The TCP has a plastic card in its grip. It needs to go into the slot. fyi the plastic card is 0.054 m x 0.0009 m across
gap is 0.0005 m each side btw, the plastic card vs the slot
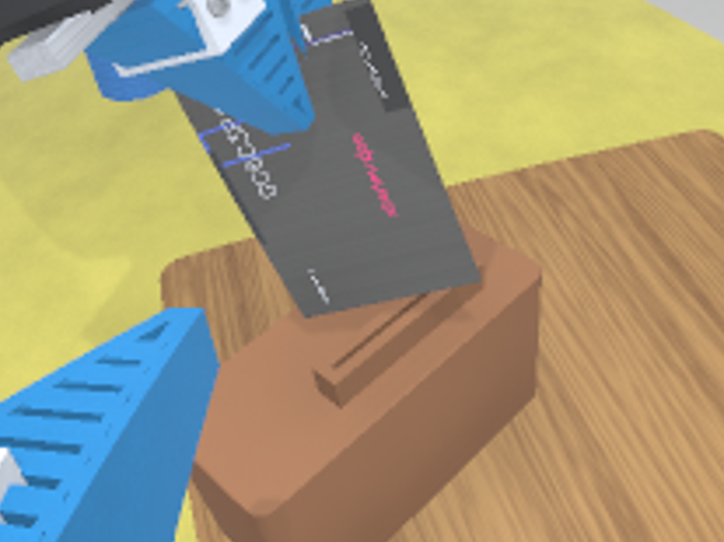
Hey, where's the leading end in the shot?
(390,300)
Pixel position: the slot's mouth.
(402,312)
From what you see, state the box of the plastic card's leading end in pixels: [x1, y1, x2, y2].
[309, 281, 477, 318]
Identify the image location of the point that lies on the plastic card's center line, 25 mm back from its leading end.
(356,233)
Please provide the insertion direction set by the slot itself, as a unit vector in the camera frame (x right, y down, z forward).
[-0.01, 0.69, 0.72]
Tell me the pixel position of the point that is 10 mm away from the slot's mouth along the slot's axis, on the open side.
(398,288)
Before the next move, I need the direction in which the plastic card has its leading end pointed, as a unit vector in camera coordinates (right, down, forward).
[0.26, 0.69, 0.67]
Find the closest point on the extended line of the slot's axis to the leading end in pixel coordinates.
(399,292)
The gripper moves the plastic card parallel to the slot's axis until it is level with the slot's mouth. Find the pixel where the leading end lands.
(393,319)
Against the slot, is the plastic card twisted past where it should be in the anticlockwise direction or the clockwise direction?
clockwise
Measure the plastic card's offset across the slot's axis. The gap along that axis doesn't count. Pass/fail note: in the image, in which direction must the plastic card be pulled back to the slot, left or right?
Right
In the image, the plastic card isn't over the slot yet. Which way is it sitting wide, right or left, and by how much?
Left, 2.9 mm
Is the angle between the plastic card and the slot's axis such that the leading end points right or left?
right
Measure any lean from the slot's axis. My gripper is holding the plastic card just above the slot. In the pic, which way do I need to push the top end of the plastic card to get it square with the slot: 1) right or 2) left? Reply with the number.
1
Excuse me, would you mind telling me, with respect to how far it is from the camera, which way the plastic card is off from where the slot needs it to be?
Too near the camera
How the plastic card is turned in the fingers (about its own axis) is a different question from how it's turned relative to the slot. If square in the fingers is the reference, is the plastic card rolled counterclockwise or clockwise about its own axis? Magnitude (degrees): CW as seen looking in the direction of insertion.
17 deg counterclockwise
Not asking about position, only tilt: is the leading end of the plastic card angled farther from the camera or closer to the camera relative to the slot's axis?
closer
